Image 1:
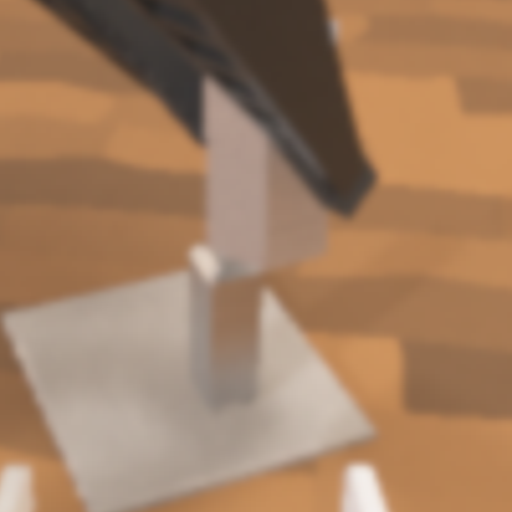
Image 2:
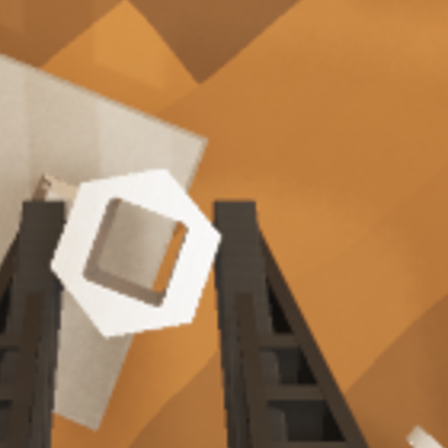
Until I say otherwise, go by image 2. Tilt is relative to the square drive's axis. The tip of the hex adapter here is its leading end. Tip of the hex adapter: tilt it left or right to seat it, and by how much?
Left by 2°

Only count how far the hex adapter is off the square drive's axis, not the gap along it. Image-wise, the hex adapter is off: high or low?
Low

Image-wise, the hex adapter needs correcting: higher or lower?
Higher

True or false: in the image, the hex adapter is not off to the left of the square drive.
True

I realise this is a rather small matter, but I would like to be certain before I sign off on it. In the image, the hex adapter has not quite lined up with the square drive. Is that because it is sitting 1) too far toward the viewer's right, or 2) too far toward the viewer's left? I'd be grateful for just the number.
1
